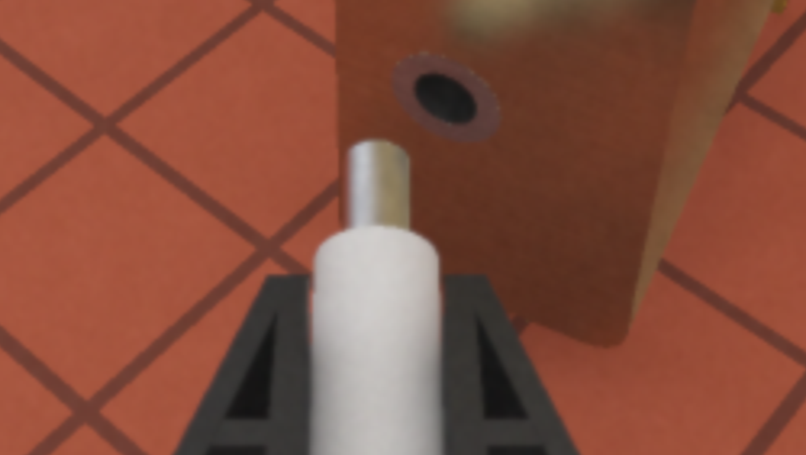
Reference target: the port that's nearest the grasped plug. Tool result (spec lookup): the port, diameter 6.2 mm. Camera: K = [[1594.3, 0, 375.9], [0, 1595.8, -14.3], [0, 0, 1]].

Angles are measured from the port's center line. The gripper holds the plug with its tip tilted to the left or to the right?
The tip is tilted to the left.

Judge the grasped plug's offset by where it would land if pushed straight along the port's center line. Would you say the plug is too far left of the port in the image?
Yes

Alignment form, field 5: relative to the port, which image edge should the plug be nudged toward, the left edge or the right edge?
Right edge
